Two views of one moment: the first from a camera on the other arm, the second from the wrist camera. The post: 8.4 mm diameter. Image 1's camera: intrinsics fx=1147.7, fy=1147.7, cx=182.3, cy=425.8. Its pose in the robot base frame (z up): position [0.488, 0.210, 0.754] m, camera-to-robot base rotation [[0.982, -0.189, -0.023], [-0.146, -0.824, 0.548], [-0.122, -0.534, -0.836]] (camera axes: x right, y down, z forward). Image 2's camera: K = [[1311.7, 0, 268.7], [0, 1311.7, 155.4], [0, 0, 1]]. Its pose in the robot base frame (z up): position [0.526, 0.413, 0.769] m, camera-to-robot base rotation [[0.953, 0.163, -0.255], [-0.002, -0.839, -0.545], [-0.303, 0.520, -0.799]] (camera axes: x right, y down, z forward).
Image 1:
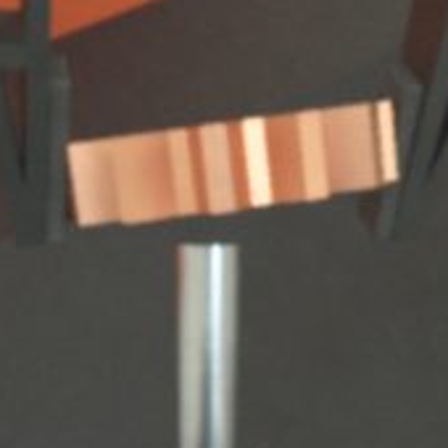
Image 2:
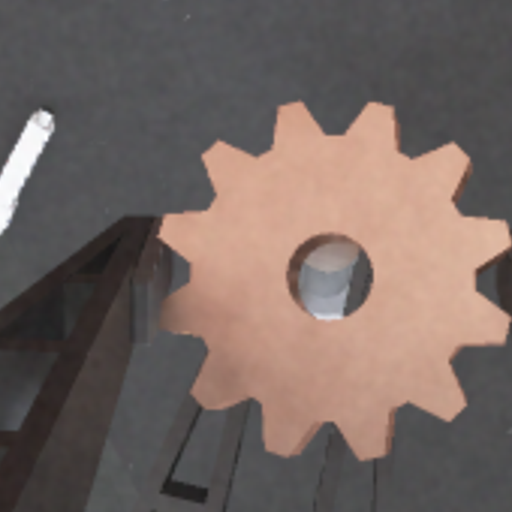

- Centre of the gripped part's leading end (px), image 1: (229, 200)
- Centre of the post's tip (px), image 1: (208, 244)
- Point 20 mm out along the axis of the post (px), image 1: (208, 88)
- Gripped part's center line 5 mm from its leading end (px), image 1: (224, 160)
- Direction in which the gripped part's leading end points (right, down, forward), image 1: [0.13, 0.96, 0.24]
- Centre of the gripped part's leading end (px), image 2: (339, 282)
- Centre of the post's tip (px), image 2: (328, 239)
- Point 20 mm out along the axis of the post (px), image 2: (330, 218)
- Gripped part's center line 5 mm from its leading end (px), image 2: (334, 279)
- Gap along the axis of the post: 6 mm
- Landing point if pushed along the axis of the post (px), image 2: (338, 286)
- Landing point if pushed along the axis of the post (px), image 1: (228, 246)

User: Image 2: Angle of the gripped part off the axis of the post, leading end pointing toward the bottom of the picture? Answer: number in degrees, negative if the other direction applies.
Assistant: 0

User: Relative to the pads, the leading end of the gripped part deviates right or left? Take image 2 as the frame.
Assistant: Right

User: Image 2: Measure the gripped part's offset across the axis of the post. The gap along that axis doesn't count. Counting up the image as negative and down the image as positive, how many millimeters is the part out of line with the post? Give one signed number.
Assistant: +6 mm

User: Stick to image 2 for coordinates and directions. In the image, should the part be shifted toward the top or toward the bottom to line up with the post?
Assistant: Toward the top

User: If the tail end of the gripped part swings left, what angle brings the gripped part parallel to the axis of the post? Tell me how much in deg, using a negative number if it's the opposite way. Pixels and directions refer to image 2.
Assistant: -8

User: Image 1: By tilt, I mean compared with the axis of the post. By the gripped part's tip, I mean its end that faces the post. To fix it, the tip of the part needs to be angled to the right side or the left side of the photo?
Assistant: It needs to be angled to the left side.
